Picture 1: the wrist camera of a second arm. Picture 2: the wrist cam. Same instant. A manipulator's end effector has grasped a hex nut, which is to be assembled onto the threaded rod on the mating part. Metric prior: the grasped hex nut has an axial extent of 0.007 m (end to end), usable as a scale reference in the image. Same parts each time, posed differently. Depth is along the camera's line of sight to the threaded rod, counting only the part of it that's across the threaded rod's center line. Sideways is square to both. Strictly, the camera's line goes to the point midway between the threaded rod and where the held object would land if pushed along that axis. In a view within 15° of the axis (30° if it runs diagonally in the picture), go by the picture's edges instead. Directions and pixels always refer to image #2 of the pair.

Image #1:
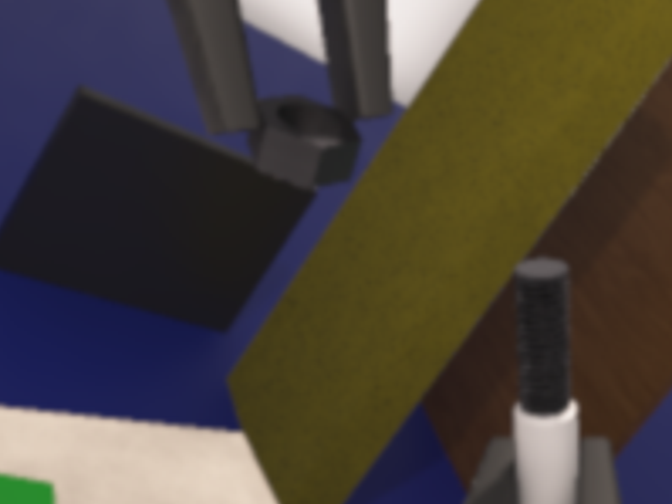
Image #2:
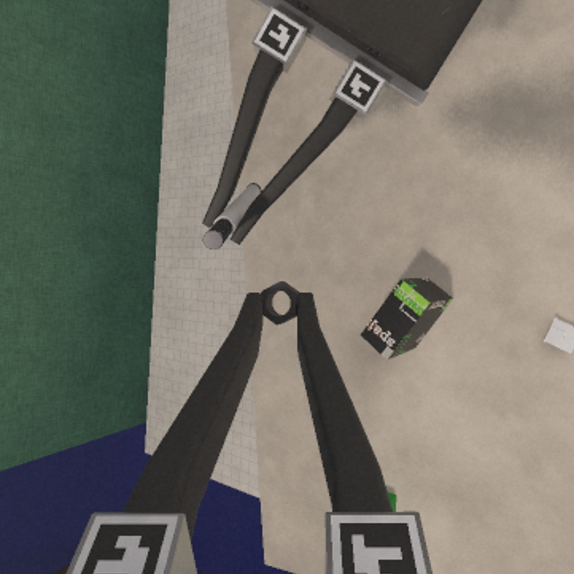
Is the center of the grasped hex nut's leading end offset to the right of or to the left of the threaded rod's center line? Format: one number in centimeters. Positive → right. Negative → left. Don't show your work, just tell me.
3.3
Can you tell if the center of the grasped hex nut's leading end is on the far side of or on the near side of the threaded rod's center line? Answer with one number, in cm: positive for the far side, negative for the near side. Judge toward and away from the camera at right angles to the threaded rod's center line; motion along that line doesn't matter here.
0.7
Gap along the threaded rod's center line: 1.5 cm

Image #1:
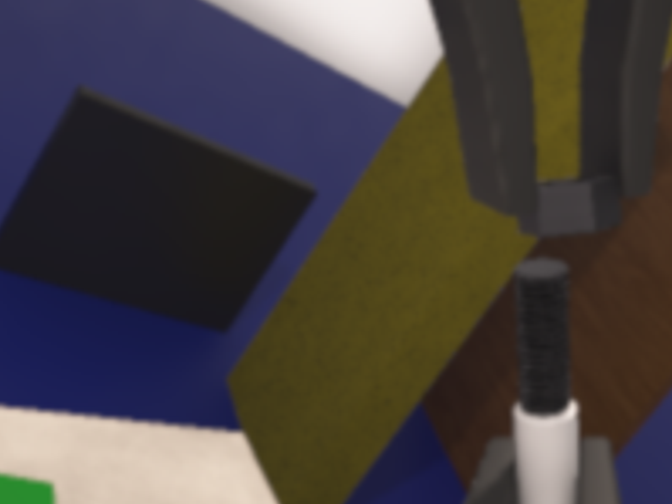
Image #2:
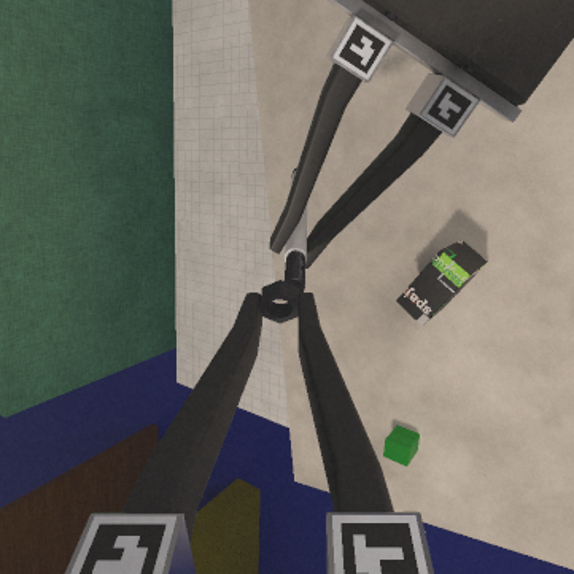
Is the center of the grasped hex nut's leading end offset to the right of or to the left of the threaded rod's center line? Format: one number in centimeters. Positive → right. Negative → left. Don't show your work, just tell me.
-0.5
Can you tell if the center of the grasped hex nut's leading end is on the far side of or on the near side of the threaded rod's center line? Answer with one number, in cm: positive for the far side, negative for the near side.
0.0
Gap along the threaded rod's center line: 0.5 cm

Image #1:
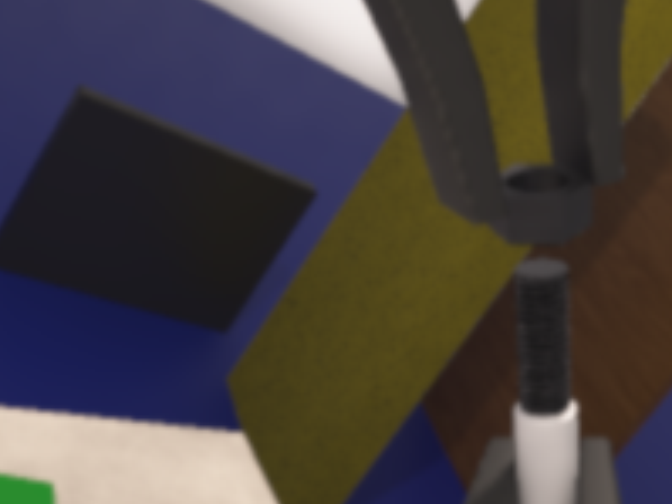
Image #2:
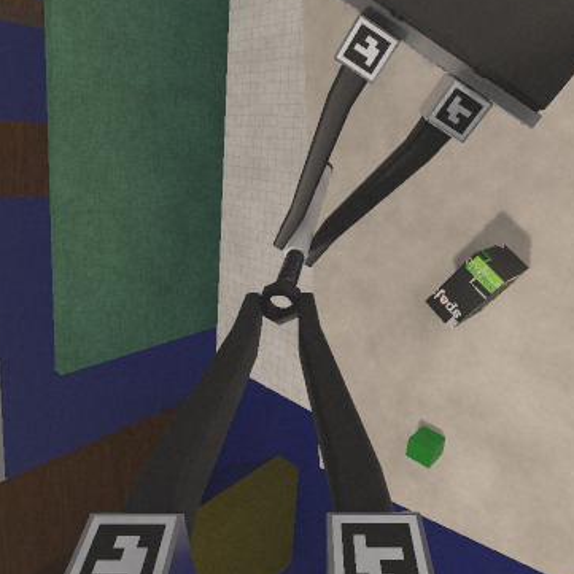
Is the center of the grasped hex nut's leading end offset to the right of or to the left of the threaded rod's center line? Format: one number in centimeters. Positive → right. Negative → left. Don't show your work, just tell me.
0.0
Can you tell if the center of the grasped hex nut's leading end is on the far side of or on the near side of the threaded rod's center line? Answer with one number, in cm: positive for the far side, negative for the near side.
0.0
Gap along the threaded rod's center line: 0.6 cm

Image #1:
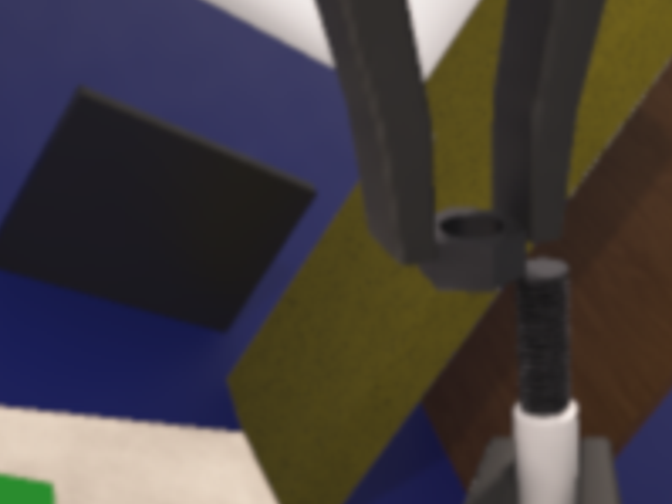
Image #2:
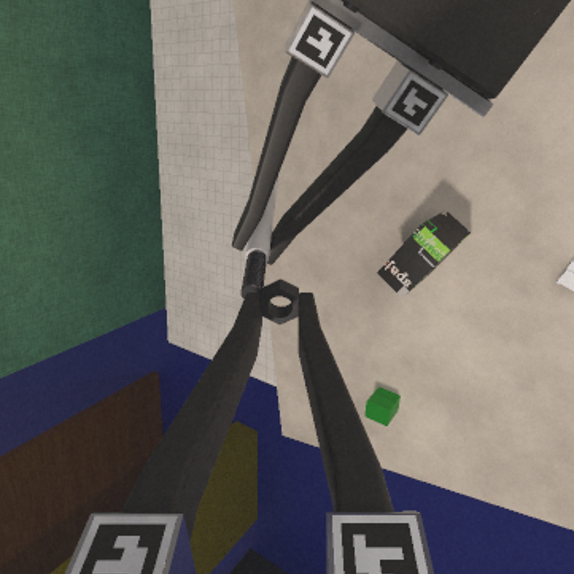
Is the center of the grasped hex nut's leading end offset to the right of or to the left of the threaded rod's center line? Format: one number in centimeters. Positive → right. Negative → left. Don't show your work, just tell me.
1.0
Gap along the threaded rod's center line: 0.1 cm
